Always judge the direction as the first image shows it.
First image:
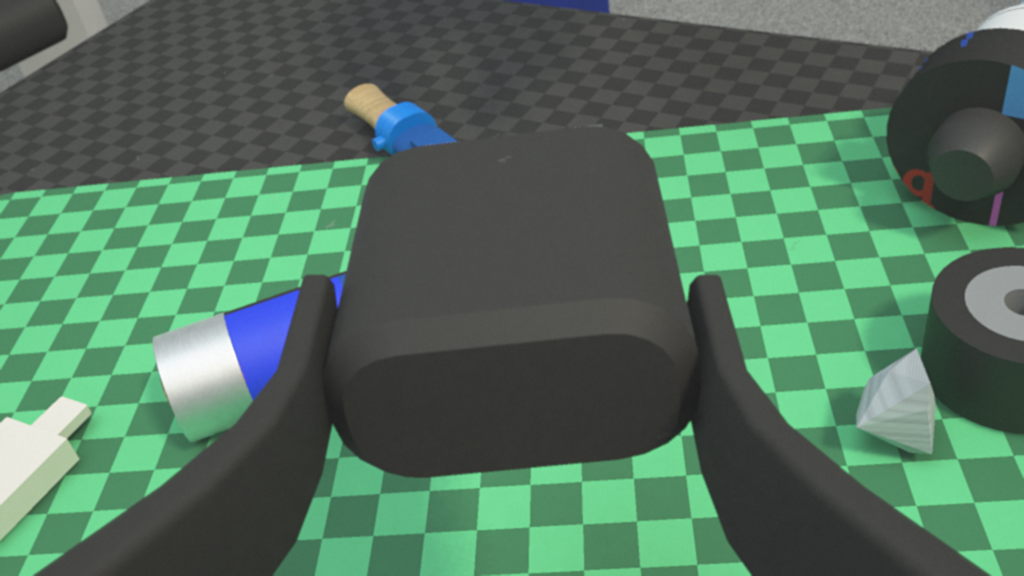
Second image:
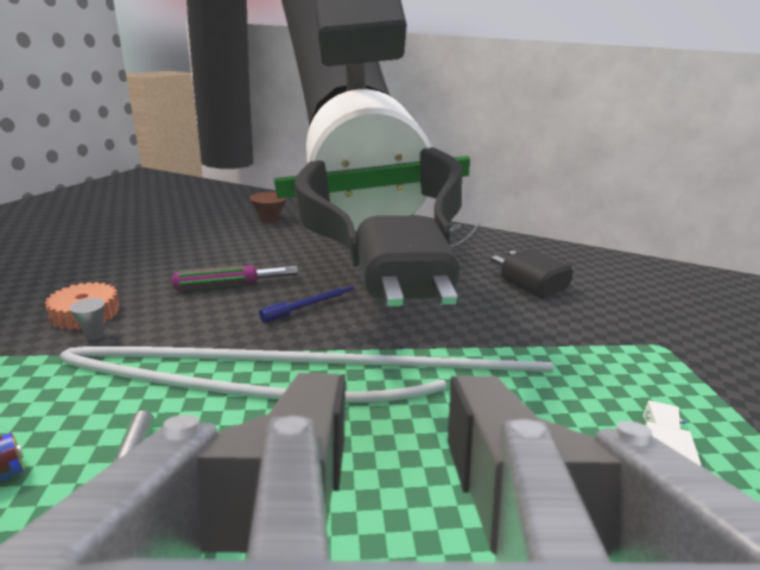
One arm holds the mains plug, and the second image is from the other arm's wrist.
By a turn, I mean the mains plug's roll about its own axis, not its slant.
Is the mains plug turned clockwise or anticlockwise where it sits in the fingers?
Anticlockwise
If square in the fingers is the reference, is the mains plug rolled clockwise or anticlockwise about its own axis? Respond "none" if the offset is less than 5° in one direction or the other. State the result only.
Anticlockwise
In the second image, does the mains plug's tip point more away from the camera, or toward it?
Toward
